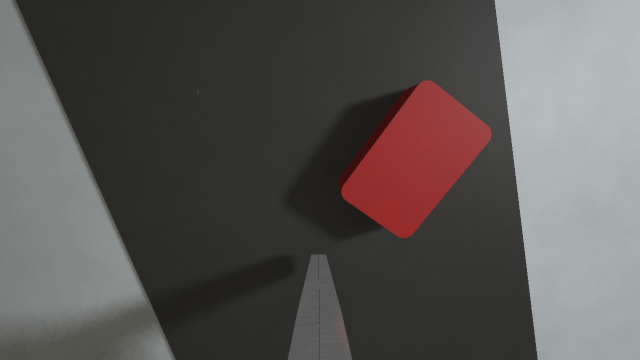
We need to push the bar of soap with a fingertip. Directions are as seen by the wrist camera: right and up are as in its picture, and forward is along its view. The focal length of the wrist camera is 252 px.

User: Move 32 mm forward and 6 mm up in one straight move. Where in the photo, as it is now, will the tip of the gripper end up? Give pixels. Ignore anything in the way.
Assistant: (318, 241)

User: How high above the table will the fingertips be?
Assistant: -20 mm

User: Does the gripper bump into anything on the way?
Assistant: Yes.
